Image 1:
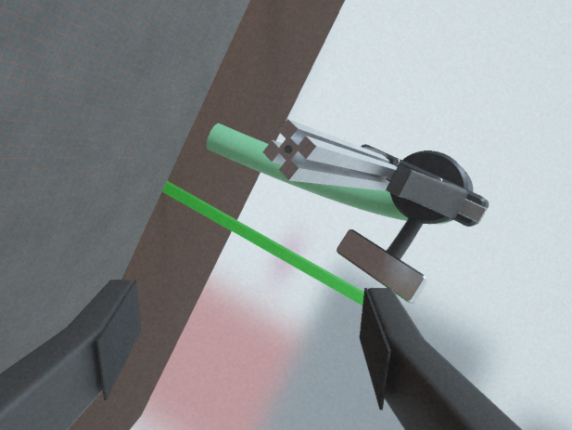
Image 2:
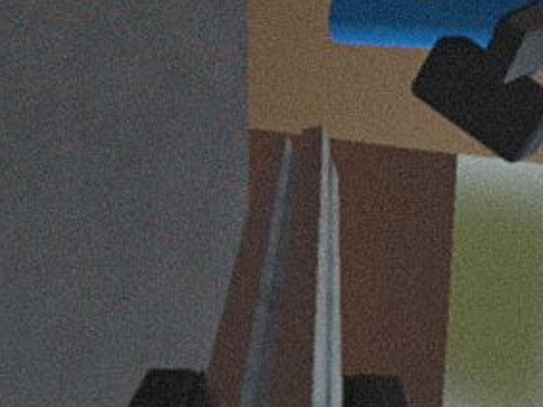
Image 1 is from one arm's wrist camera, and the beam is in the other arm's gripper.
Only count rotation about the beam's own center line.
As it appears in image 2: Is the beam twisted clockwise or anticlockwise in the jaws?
anticlockwise
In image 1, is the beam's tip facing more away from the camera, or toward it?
toward
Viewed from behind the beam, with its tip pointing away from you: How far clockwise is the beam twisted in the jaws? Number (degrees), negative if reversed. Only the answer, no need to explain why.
-15.7
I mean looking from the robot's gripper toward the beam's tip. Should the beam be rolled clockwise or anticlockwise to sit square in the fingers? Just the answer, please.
clockwise
